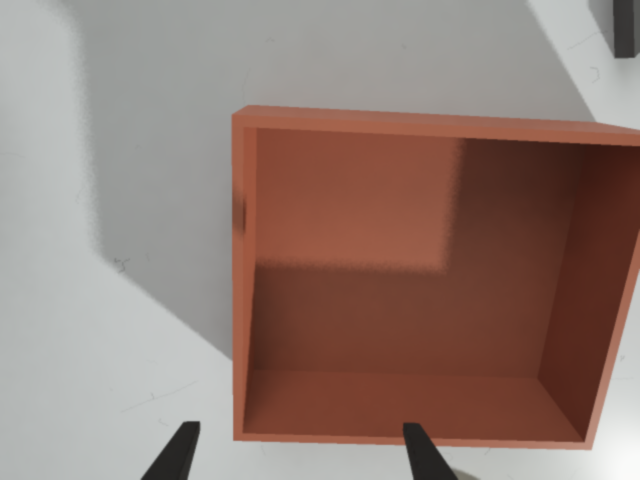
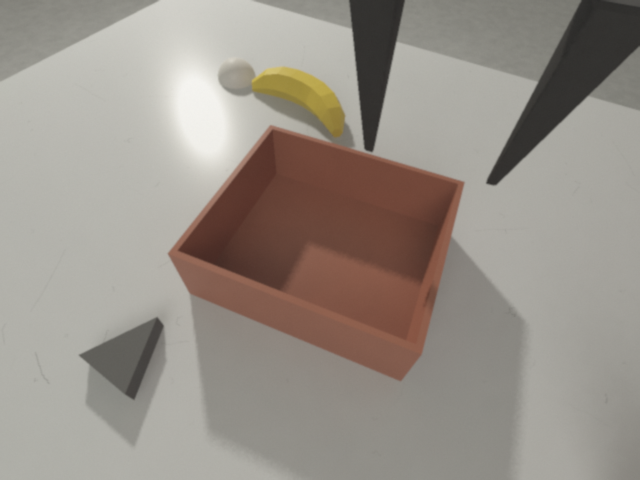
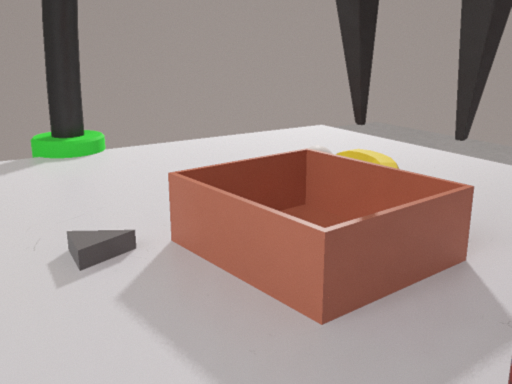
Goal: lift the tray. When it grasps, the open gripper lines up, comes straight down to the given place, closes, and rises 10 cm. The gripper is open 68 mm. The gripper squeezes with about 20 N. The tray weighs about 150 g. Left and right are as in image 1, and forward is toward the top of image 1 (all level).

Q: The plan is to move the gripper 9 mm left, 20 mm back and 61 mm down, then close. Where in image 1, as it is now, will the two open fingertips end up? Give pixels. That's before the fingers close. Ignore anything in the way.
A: [210, 374] and [358, 376]

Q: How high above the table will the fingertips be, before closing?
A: 25 mm

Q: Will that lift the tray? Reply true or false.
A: true

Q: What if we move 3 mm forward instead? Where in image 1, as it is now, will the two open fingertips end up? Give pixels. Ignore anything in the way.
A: [199, 417] and [403, 418]

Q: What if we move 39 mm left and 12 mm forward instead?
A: [77, 396] and [286, 398]
